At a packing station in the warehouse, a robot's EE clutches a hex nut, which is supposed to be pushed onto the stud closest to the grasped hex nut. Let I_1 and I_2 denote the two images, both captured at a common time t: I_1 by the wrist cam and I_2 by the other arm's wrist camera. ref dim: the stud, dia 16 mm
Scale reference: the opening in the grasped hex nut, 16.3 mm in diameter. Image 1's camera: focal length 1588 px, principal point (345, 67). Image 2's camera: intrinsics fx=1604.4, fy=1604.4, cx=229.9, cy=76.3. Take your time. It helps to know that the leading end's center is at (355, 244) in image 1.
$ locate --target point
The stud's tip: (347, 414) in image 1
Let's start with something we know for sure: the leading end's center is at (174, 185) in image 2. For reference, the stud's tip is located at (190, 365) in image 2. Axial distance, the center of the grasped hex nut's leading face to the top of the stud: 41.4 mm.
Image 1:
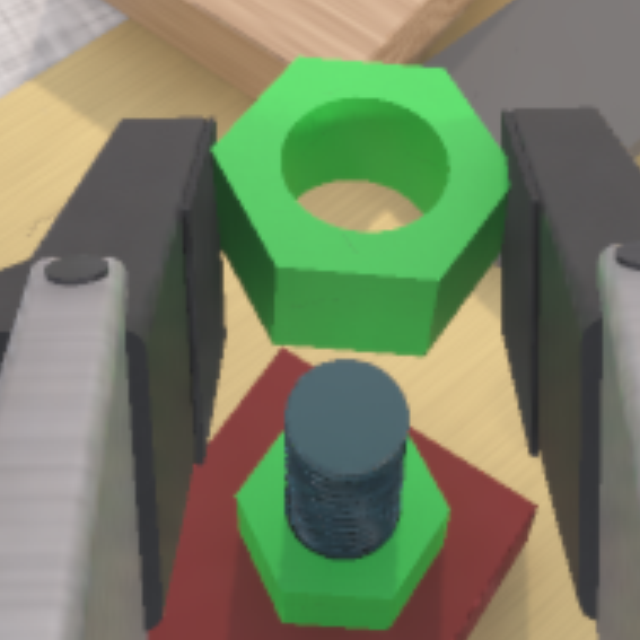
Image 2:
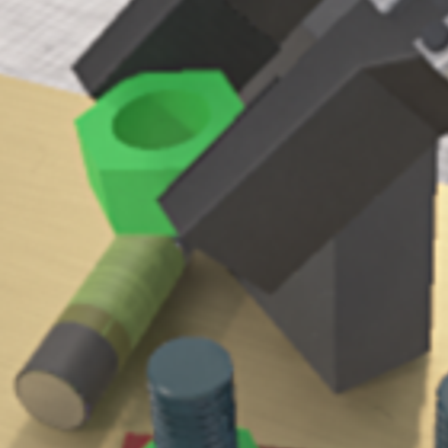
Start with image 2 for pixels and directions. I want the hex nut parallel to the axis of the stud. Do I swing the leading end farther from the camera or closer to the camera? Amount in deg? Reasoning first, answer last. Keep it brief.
If it were straight, the hex nut would be seen about 51° from end-on
It's seen about 52° from end-on
Its upper end leans 52 - 51 = 1° farther from the camera, so its leading end points closer to the camera
=> Farther, 1 deg
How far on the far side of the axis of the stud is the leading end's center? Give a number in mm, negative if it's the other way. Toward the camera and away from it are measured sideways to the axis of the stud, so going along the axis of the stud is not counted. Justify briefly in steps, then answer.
Image 2: leading end at (174, 185), stud at (190, 365)
Image 1: leading end at (355, 244), stud at (347, 414)
Let g be the gap along the axis, d the offset away from image 2's camera, and s the offset to the right in image 2
s ≈ 0.0 mm
In image 2 it looks 29.4 mm out along the axis: 0.71 g + 0.71 d = 29.4
In image 1 it looks 0.0 mm across the axis (right is positive): 0.96 d - 0.28 s = 0.0
Solving: g = 41.4 mm, d = 0.0 mm
=> 0.0
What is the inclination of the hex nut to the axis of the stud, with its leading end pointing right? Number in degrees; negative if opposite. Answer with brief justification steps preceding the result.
Leading end at (174, 185)
10 mm back along its center line: (164, 136)
If it were straight, that would be at (170, 136)
The difference has a component of 5.8 px left
At about 6.2 px/mm, that's 5.8 / 6.2 = 0.9 mm
Its upper end leans asin(0.9 / 10) = 5° that way, so its leading end points right
=> +5
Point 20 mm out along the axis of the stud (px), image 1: (350, 339)
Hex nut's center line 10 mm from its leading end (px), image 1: (362, 184)
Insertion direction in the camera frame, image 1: [-0.02, 0.59, 0.80]
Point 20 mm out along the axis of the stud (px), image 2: (183, 282)
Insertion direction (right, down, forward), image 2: [0.05, 0.82, 0.57]
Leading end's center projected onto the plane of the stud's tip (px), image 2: (189, 365)
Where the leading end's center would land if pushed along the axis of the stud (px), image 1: (347, 414)
